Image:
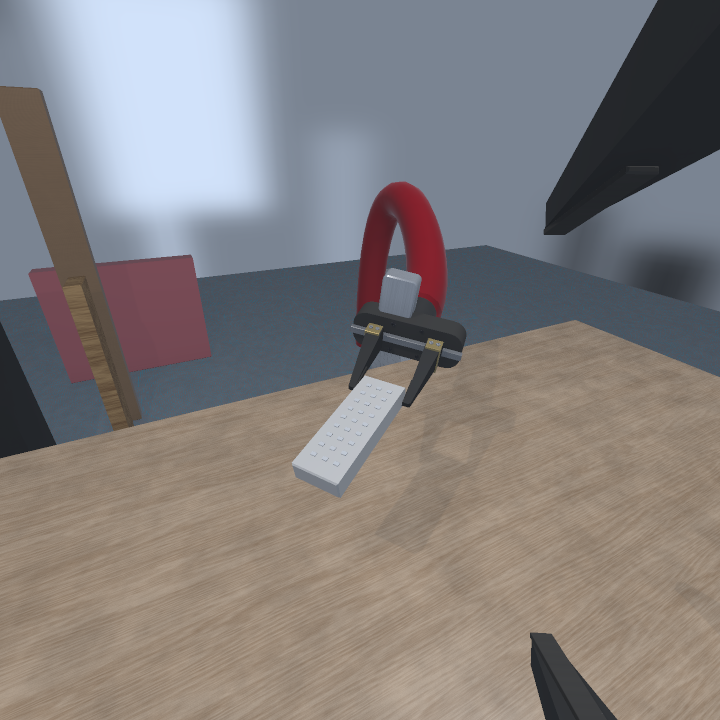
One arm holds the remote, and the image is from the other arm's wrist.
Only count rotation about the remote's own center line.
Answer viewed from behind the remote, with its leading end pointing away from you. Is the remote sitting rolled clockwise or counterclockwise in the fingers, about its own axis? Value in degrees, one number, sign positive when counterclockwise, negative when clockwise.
-9

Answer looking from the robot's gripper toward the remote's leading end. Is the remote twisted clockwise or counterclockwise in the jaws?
Clockwise
